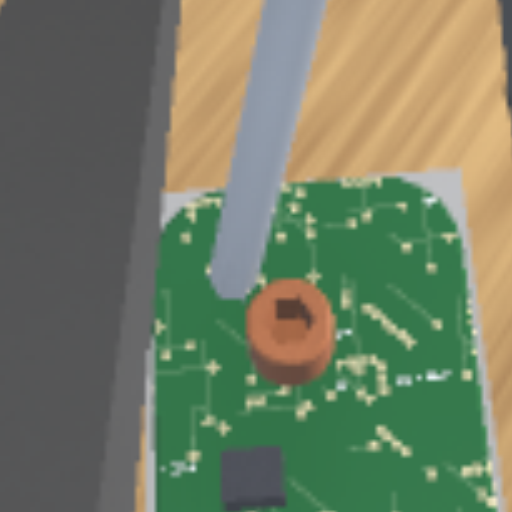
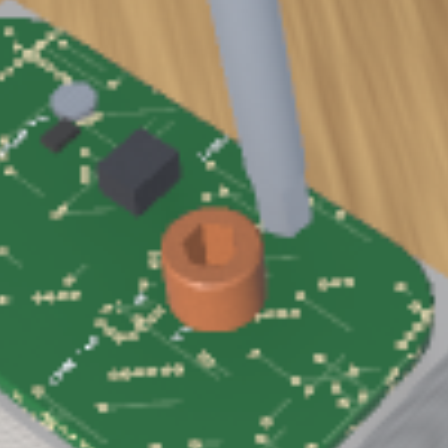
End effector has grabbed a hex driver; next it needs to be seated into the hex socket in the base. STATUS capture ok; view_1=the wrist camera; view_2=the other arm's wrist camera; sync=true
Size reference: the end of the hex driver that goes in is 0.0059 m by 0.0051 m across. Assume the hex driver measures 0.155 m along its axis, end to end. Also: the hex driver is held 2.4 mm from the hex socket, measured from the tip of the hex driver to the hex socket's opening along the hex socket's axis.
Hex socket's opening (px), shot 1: [288, 320]
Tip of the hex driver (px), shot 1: [232, 280]
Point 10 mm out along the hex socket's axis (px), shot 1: [286, 290]
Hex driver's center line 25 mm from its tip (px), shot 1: [255, 177]
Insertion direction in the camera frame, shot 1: [-0.01, 0.58, 0.82]
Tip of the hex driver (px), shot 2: [285, 214]
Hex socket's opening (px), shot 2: [211, 245]
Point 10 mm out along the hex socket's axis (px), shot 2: [203, 184]
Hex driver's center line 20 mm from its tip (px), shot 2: [265, 113]
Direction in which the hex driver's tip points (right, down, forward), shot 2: [0.08, 0.56, 0.82]
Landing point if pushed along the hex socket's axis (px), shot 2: [286, 229]
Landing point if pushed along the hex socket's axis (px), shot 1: [233, 287]

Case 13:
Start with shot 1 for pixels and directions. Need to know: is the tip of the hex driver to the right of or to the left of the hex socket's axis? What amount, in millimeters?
Left, 6.1 mm

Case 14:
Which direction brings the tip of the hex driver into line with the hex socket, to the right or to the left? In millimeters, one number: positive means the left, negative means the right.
-6.1

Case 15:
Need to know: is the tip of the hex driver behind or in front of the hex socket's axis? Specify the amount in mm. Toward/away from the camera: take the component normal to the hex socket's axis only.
Behind, 5.0 mm

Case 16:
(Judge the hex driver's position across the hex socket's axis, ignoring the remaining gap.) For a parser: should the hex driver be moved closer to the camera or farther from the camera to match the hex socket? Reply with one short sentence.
It should be moved closer to the camera.

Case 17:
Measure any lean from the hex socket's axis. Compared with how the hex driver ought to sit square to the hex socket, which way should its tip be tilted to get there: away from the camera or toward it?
Away from the camera

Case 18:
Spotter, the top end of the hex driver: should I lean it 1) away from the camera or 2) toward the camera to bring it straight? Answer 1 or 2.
2

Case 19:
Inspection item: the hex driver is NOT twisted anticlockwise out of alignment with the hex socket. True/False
True

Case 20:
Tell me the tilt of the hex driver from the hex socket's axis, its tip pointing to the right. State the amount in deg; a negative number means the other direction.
-9.3

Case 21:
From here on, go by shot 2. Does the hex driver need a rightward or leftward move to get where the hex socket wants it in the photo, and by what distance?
Leftward, 7.8 mm

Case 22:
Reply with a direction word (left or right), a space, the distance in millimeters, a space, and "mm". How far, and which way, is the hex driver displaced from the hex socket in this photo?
right 7.8 mm
